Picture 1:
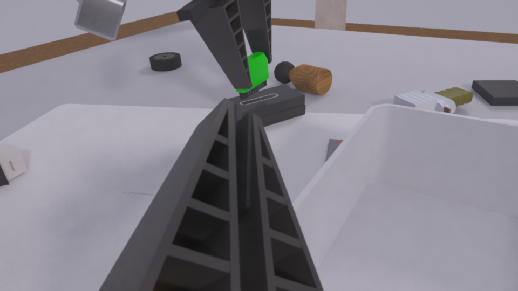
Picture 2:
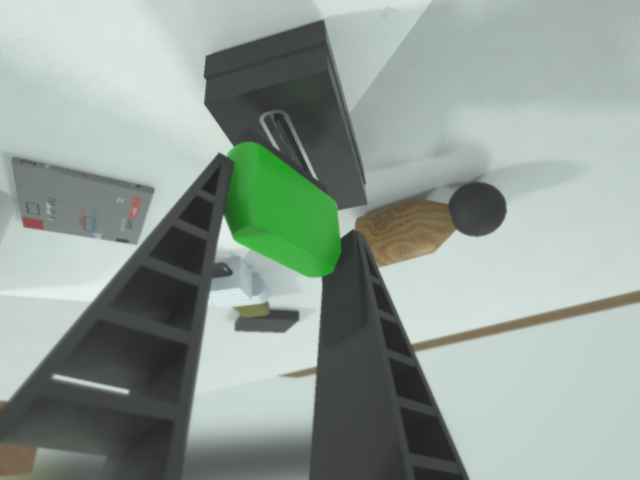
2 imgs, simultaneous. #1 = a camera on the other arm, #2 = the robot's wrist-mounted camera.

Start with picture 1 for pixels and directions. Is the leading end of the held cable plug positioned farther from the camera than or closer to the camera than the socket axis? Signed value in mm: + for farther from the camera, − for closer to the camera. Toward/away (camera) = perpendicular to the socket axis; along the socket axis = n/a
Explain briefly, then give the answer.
Picture 1: leading end at (253, 91), socket at (259, 99)
Picture 2: leading end at (286, 165), socket at (292, 154)
Let g be the gap along the axis, d the offset away from picture 1's camera, and s the offset to the right in picture 1
s ≈ -4.2 mm
In picture 1 it looks 6.1 mm out along the axis: 0.93 g + 0.38 d = 6.1
In picture 2 it looks -1.6 mm across the axis (right is positive): 0.98 d - 0.22 s = -1.6
Solving: g = 7.6 mm, d = -2.6 mm
Final answer: -2.6

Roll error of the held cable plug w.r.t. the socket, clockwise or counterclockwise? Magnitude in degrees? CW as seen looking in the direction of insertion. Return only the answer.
23° counterclockwise

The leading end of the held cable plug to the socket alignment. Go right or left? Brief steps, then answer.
Leading end at (253, 91), socket at (259, 99)
Gap along the axis ≈ 7.6 mm
Pushed straight in, it lands at (254, 100)
Its miss has a component of 5.3 px left
Scale that way ≈ 1.25 px/mm
Offset = 5.3 / 1.25 = 4.2 mm
Final answer: Right

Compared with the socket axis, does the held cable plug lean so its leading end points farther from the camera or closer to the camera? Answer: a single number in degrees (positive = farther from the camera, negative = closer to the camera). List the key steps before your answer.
If it were straight, the held cable plug would be seen about 69° from end-on
It's seen about 67° from end-on
Its back end leans 69 - 67 = 2° closer to the camera, so its leading end points farther from the camera
Final answer: 2

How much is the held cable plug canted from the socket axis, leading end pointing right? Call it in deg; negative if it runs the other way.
3

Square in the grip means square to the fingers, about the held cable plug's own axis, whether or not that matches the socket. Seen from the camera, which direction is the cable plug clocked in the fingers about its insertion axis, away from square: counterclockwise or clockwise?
clockwise

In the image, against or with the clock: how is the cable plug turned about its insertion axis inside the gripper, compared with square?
with the clock
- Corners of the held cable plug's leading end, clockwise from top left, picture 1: (239, 99), (262, 84), (267, 84), (244, 100)
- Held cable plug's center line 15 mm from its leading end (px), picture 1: (251, 73)
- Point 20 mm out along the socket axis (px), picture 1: (258, 75)
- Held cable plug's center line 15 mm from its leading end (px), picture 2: (287, 211)
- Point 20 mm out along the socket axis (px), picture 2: (295, 213)
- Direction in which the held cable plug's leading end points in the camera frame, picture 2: [-0.05, -0.85, 0.52]
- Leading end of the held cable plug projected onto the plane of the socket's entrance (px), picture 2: (285, 143)
